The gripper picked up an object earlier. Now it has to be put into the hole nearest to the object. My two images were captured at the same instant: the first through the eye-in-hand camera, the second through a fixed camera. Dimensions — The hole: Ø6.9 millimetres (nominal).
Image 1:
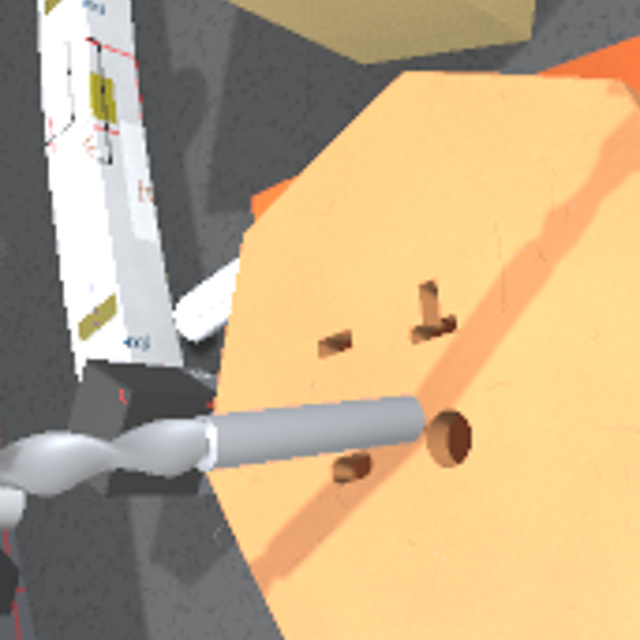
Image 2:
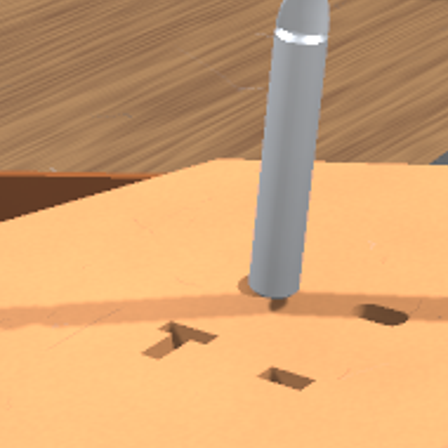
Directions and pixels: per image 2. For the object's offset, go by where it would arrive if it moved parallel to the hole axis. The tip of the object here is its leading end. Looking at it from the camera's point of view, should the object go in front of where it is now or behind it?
behind
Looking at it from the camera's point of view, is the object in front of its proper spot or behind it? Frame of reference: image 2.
front
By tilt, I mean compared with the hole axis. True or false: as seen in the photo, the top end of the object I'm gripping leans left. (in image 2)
False
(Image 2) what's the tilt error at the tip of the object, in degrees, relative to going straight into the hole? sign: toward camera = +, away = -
-4°
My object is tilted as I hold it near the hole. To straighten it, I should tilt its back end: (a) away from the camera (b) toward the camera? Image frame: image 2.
a
